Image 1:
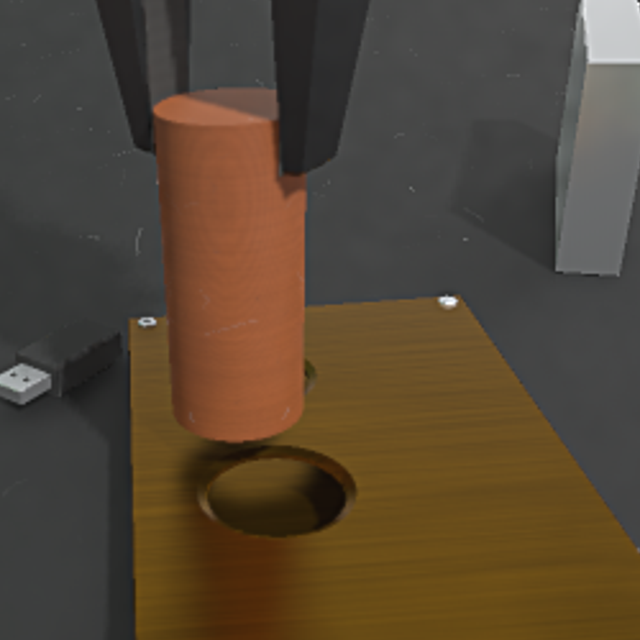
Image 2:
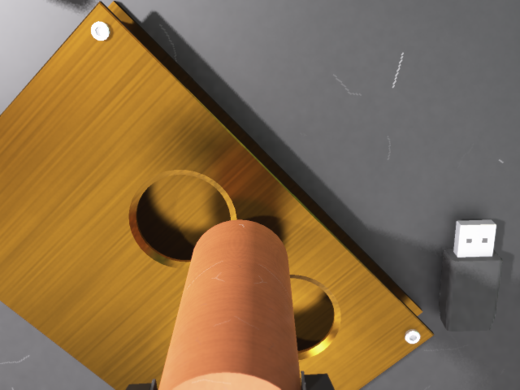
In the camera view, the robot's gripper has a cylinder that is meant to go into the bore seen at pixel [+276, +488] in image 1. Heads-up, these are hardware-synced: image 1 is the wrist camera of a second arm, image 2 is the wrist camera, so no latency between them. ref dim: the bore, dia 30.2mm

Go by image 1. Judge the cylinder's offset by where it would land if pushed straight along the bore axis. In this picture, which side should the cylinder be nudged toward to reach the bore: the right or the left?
It should be nudged toward the right.
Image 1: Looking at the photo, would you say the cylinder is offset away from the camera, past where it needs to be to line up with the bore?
Yes
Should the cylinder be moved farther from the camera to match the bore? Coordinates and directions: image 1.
No
